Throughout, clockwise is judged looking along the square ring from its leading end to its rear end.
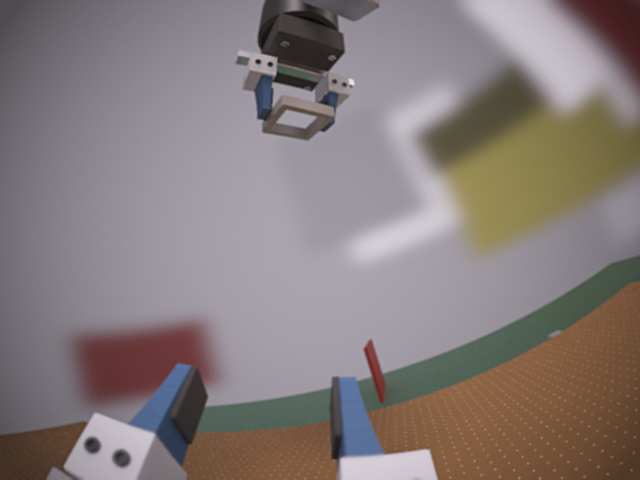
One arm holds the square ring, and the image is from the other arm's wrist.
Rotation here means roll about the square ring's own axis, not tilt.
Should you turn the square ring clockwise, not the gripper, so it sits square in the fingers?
No
